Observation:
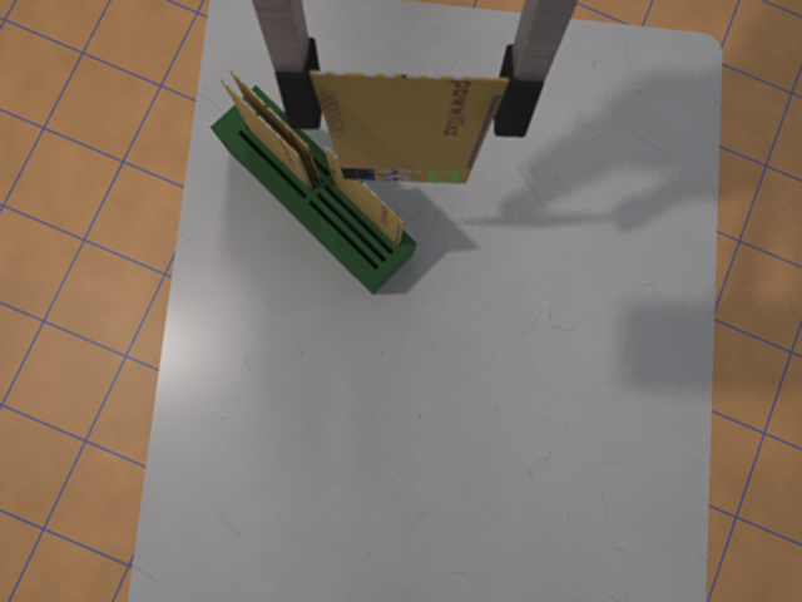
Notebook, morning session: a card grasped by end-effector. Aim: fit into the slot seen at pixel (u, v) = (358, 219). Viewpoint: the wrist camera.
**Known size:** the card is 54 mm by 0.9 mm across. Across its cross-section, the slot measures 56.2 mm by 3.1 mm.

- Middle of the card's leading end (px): (405, 180)
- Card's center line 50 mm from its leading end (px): (407, 132)
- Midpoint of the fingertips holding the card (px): (407, 114)
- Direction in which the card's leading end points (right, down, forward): [0.01, 0.09, 1.00]
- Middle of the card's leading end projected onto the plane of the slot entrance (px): (398, 221)
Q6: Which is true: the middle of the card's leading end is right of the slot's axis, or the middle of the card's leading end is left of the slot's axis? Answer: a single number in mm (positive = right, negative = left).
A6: 23.4
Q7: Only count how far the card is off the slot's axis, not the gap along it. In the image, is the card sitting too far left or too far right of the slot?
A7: Right
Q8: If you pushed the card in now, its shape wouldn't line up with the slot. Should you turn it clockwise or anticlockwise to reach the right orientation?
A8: Turn it clockwise.
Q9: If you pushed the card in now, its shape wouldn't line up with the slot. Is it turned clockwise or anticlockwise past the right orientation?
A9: It's turned anticlockwise past it.
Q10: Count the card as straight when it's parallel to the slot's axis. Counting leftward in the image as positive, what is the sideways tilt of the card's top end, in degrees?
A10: 2.2°
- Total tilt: 2.2 degrees
